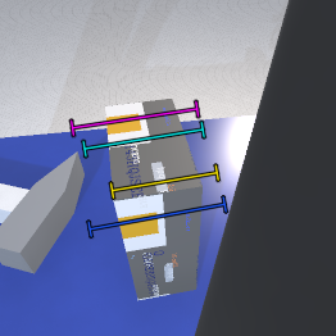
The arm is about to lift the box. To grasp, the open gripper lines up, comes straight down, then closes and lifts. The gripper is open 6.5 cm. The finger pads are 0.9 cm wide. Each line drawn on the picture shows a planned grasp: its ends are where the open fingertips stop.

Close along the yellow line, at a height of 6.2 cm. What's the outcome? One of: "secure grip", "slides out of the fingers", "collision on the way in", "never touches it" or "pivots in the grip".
secure grip
